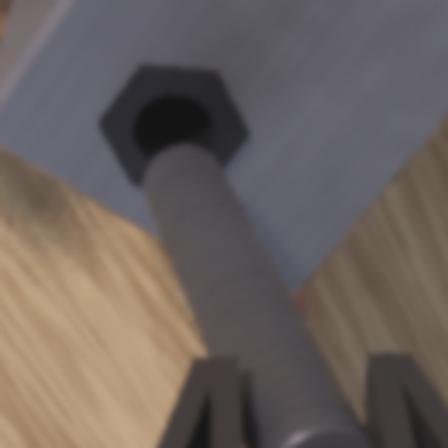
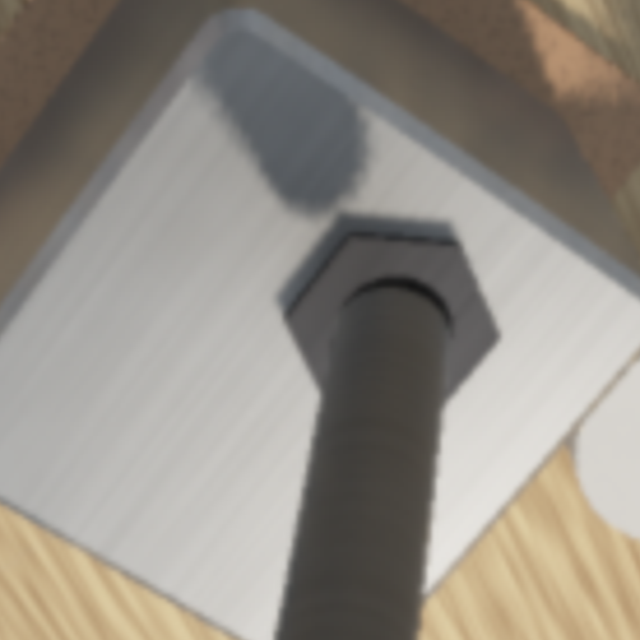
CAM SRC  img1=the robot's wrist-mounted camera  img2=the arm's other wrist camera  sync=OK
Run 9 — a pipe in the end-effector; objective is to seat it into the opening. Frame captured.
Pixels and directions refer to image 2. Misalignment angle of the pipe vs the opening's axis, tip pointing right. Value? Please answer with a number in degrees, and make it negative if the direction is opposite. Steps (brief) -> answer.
Tip at (391, 339)
30 mm back along its center line: (360, 548)
If it were straight, that would be at (431, 505)
The difference has a component of 79.4 px left
At about 13.08 px/mm, that's 79.4 / 13.08 = 6.1 mm
Its tail end leans asin(6.1 / 30) = 12° that way, so its tip points right
=> 12

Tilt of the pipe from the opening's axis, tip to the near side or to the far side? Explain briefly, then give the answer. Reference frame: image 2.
Tip at (391, 339)
30 mm back along its center line: (360, 548)
If it were straight, that would be at (431, 505)
The difference has a component of 29.9 px to the far side
At about 11.27 px/mm, that's 29.9 / 11.27 = 2.7 mm
Its tail end leans asin(2.7 / 30) = 5° that way, so its tip points to the near side
=> Near side

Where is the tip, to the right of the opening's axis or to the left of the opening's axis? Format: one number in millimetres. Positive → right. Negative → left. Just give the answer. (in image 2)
-0.4

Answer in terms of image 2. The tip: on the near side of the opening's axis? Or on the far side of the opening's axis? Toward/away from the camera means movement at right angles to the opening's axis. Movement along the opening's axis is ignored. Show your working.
Image 2: tip at (391, 339), opening at (393, 330)
Image 1: tip at (183, 183), opening at (173, 131)
Let g be the gap along the axis, d the offset away from image 2's camera, and s the offset to the right in image 2
s ≈ -0.4 mm
In image 2 it looks 0.7 mm out along the axis: 0.43 g + 0.9 d = 0.7
In image 1 it looks 6.8 mm out along the axis: 0.46 g - 0.85 d + 0.26 s = 6.8
Solving: g = 8.7 mm, d = -3.4 mm
=> Near side
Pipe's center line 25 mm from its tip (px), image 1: (220, 260)
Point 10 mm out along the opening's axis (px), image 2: (405, 376)
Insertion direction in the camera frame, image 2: [-0.02, -0.51, 0.86]
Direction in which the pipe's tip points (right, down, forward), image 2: [0.15, -0.62, 0.77]
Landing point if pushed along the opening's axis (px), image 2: (381, 299)
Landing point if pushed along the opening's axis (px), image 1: (183, 151)

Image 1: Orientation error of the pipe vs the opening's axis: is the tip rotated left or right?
Left

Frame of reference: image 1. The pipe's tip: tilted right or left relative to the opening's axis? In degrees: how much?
10° left
